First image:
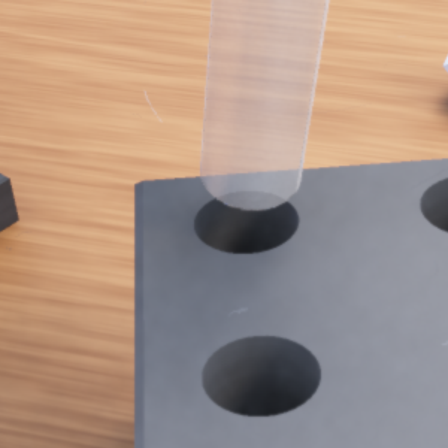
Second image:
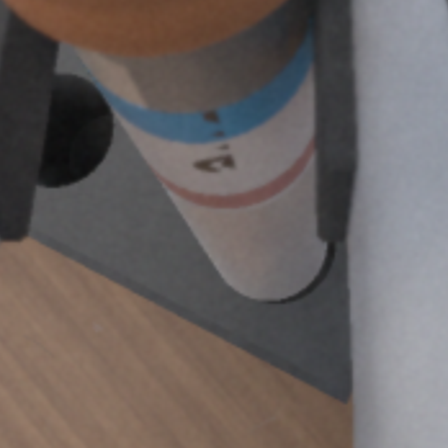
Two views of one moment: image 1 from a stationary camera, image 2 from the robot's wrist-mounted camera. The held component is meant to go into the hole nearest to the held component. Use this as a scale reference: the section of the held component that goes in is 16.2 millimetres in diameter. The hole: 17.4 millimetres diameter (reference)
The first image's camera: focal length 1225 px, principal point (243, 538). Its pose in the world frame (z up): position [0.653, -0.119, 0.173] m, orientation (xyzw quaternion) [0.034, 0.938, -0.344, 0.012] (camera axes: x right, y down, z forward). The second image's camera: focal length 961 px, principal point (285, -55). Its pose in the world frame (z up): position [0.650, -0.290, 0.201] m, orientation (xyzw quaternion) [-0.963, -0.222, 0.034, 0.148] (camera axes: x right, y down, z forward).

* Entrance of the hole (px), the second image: (277, 241)
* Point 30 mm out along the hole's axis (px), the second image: (275, 239)
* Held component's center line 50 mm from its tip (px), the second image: (236, 135)

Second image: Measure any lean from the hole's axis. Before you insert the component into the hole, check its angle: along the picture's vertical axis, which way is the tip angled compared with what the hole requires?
Down

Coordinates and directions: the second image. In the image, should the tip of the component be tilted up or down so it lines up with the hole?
up

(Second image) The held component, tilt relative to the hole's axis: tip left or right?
Right

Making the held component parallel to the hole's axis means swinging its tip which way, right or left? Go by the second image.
Left
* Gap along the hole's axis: 7.8 mm
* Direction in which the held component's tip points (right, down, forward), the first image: [-0.08, 0.53, 0.84]
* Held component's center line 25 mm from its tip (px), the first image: (265, 42)
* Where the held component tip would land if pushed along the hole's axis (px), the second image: (270, 241)
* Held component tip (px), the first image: (249, 178)
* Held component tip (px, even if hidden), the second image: (269, 240)
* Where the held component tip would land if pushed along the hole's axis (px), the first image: (251, 219)
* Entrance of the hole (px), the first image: (246, 221)

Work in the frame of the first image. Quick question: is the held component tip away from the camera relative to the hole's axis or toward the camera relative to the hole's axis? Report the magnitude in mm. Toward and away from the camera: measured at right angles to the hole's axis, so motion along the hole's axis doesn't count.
Away, 0.4 mm

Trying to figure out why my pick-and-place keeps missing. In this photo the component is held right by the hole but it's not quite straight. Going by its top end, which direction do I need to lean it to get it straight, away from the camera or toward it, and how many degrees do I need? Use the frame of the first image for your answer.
Away from the camera, 8°
